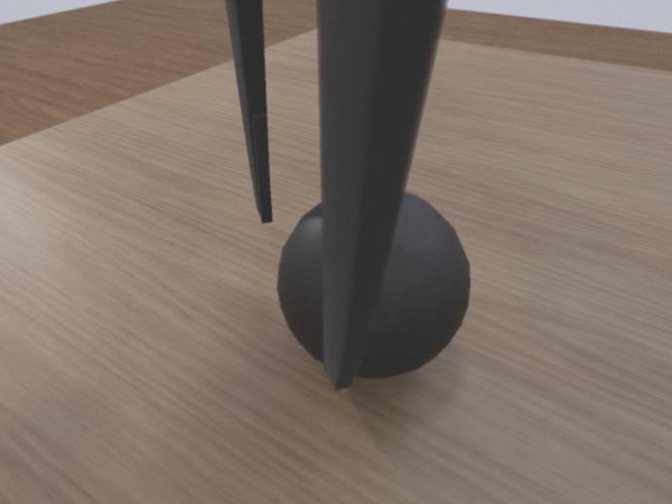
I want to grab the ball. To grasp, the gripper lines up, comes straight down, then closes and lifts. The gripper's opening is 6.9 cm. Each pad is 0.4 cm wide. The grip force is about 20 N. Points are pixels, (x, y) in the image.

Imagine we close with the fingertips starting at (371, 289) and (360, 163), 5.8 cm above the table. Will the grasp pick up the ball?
No.
